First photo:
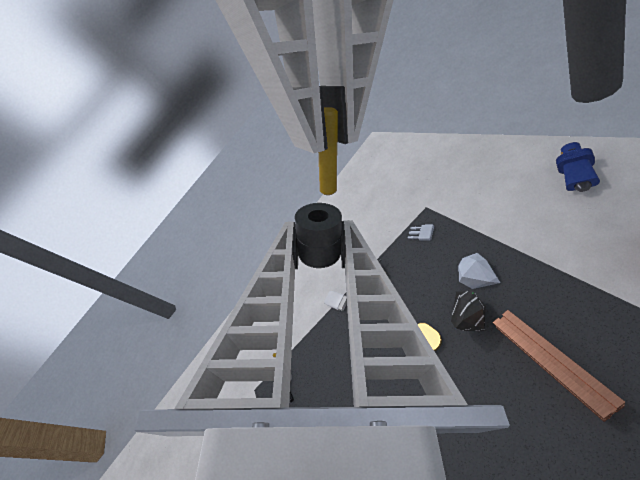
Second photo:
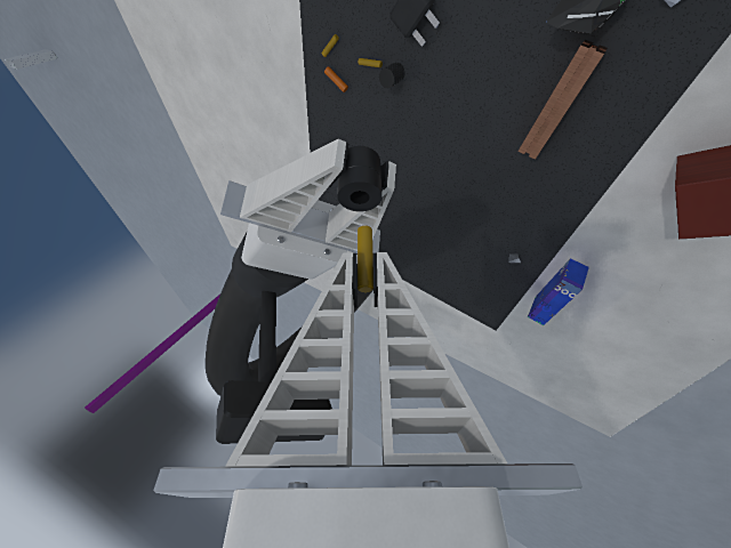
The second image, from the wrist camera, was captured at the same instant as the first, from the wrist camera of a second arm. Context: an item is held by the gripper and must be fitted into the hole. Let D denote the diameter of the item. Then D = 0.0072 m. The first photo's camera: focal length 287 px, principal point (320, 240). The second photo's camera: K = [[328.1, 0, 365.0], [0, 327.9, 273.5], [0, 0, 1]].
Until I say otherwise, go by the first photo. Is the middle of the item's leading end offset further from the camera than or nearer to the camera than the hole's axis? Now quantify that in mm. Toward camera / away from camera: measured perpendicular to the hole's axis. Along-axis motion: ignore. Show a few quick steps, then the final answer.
The first photo: tip at (328, 191), hole at (318, 215)
The second photo: tip at (364, 228), hole at (359, 197)
Let g be the gap along the axis, d the offset away from the first photo's camera, and s the offset to the right in the first photo
s ≈ 4.7 mm
In the first photo it looks 9.8 mm out along the axis: 0.81 g + 0.58 d - 0.01 s = 9.8
In the second photo it looks 14.6 mm out along the axis: 0.76 g - 0.57 d + 0.31 s = 14.6
Solving: g = 14.7 mm, d = -3.5 mm
Answer: 3.5 mm nearer
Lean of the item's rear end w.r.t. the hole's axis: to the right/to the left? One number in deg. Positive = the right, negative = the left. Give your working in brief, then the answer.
Tip at (328, 191)
30 mm back along its center line: (327, 117)
If it were straight, that would be at (327, 117)
The difference has a component of 0.0 px to the left
At about 2.85 px/mm, that's 0.0 / 2.85 = 0.0 mm
Its rear end leans asin(0.0 / 30) = 0° that way
Answer: 0
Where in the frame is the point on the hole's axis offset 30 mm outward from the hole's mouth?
(315, 153)
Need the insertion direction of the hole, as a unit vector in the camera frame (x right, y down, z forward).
[0.03, 0.76, 0.65]
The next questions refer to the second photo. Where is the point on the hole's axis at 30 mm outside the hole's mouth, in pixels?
(359, 249)
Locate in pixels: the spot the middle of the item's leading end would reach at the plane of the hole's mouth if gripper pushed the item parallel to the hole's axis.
(364, 204)
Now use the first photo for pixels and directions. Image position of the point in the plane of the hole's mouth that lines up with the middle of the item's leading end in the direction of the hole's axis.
(328, 220)
